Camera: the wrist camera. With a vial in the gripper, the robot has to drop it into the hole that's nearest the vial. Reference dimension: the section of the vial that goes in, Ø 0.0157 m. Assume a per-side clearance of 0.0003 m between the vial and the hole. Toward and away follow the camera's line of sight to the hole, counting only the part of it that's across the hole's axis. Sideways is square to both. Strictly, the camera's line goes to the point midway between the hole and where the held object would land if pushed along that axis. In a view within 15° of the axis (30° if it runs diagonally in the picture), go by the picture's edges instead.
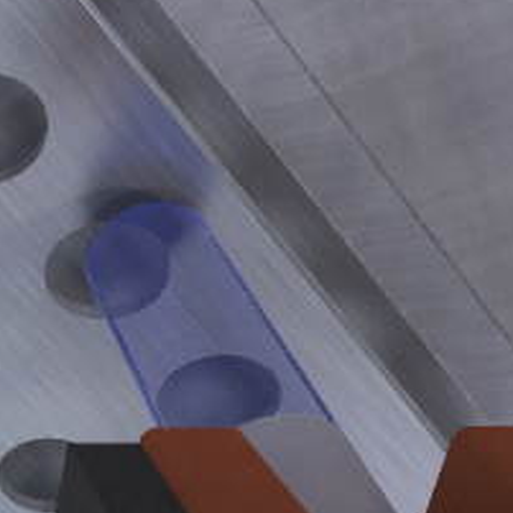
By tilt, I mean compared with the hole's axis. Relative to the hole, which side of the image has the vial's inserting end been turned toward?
Left

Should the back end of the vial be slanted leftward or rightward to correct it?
It should be slanted leftward.

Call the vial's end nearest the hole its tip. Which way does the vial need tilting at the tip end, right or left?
Right

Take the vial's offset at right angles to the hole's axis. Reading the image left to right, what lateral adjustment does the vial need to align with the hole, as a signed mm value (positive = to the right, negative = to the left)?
-4.9 mm

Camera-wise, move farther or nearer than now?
Farther
